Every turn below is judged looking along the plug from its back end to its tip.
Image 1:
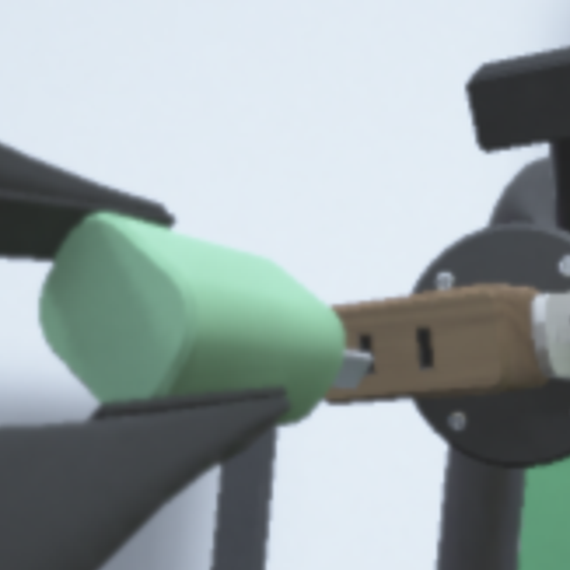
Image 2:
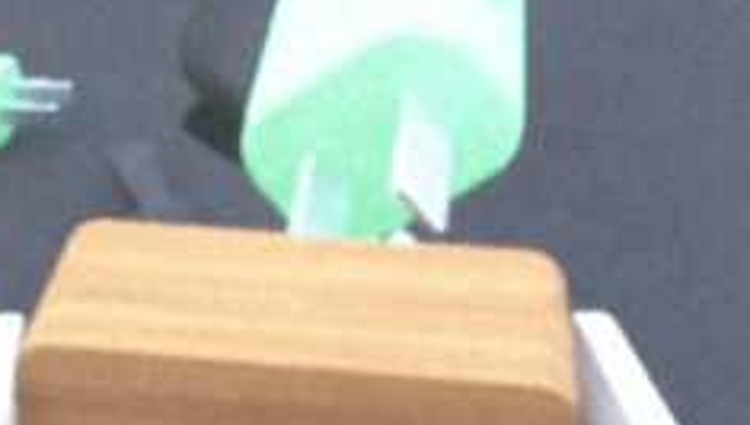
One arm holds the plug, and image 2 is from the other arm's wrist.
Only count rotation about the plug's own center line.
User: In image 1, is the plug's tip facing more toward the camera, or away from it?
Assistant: Away
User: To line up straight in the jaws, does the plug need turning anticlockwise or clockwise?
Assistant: Clockwise
